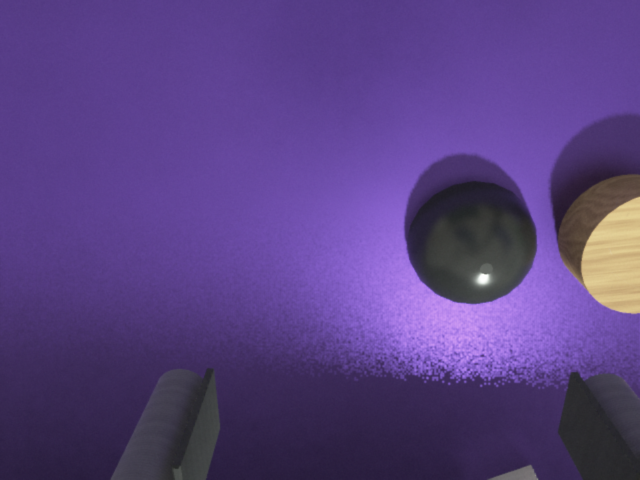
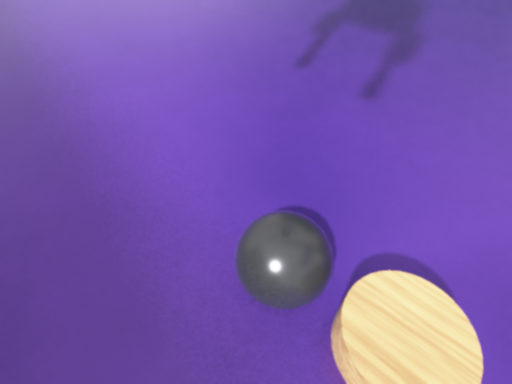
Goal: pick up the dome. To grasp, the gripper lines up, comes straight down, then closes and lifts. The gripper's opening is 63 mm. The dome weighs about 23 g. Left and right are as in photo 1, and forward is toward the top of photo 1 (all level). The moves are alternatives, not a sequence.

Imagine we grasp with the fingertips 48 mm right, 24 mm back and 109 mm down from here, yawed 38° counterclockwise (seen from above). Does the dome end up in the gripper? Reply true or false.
false

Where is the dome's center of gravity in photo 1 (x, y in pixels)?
[475, 251]

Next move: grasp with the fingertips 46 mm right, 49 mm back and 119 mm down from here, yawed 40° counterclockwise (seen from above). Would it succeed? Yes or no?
No
